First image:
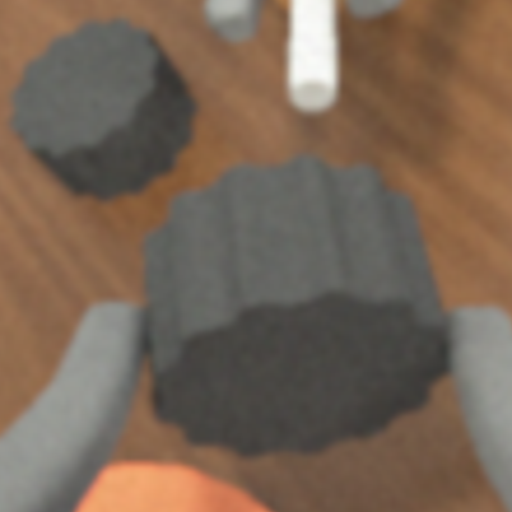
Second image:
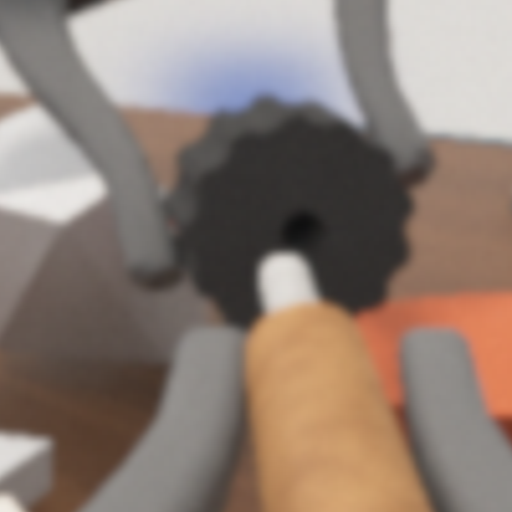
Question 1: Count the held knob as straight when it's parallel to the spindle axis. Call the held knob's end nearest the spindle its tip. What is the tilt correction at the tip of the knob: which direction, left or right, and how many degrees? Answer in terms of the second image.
Left, 8.7°
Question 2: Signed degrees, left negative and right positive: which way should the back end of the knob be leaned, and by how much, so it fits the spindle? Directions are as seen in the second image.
+8.7°
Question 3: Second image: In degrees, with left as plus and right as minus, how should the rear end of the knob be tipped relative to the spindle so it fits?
-8.7°
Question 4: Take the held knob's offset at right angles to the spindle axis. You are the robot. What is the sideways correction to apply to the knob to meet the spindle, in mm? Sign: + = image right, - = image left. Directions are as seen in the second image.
-3.9 mm
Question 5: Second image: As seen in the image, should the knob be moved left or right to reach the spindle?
Left
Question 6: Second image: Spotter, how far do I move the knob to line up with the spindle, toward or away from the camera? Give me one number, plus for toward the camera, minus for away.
+3.4 mm
